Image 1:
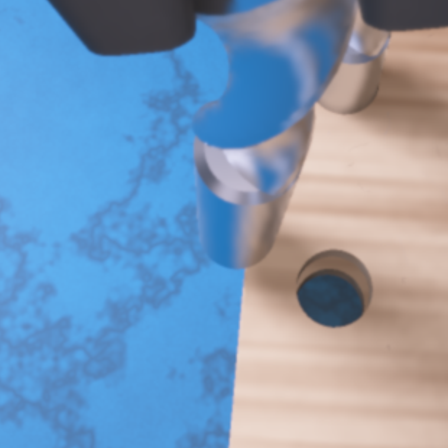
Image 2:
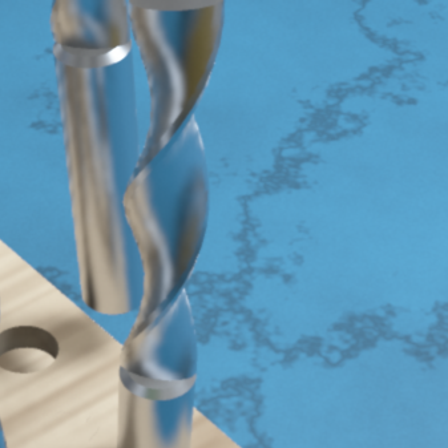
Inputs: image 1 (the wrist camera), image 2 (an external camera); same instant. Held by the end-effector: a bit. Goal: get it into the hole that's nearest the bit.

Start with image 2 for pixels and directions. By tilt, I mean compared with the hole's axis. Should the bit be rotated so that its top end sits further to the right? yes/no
yes

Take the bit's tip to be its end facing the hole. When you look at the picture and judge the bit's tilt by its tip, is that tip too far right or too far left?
The tip is too far right.

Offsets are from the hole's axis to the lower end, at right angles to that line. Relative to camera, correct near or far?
Near

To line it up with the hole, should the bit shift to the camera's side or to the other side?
the camera's side

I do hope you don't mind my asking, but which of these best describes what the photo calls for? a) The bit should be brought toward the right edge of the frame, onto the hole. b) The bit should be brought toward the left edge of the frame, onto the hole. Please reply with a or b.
b

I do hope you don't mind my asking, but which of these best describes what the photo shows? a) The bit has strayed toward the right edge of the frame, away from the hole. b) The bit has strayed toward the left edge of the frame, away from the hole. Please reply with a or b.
a

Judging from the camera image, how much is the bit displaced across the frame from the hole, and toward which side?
17.3 mm toward the right
